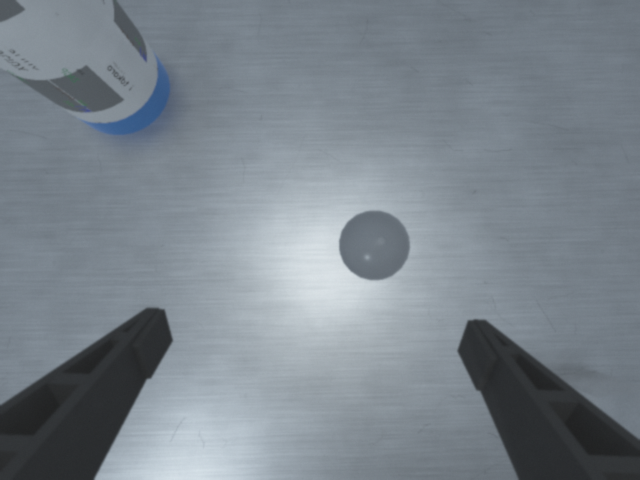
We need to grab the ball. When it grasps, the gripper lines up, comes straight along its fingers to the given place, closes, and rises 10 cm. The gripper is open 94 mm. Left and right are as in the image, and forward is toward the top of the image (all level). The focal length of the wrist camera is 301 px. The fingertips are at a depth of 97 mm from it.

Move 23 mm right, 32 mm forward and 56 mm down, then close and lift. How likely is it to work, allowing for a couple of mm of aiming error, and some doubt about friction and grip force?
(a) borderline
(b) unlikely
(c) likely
a

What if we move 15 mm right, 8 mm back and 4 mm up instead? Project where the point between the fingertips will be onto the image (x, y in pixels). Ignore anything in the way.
[366, 359]

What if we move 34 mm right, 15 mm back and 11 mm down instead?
[412, 367]

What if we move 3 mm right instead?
[324, 329]

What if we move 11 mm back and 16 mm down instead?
[316, 353]
